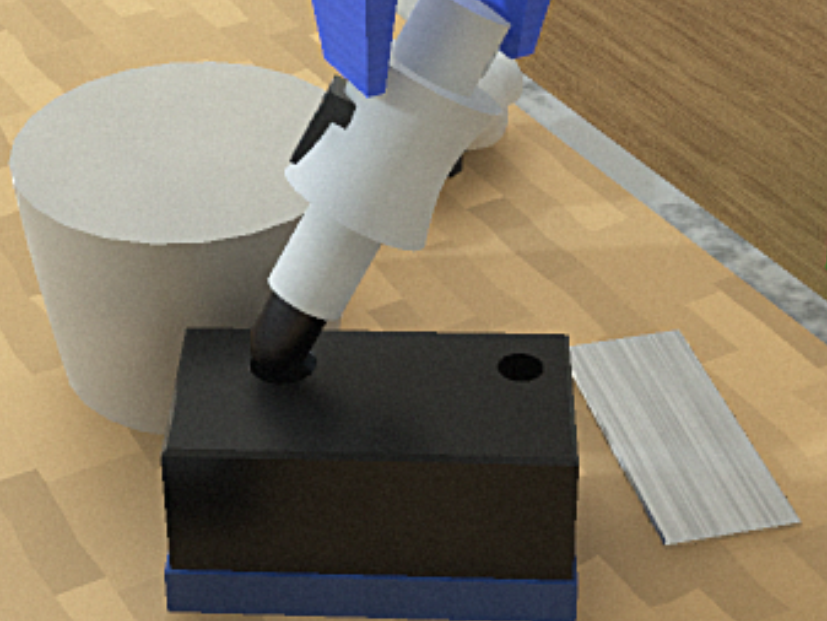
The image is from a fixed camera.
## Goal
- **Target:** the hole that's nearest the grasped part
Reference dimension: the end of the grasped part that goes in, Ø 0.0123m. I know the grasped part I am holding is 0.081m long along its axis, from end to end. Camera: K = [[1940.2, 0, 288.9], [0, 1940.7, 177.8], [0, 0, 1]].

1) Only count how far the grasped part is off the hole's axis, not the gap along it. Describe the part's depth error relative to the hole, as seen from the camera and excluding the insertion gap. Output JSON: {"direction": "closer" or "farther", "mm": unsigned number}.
{"direction": "closer", "mm": 3.3}
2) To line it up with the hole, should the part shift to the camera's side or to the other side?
the other side
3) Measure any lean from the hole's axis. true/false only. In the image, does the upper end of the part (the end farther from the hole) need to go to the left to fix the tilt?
true
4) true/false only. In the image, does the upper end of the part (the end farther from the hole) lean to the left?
false
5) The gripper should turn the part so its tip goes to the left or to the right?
So the tip goes to the right.
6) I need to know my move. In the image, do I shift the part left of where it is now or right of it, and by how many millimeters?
Right of it, 2.7 mm
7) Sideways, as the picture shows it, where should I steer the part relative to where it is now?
Further right
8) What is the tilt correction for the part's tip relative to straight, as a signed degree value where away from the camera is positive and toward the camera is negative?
+14°
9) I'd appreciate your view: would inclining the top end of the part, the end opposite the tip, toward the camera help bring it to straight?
Yes
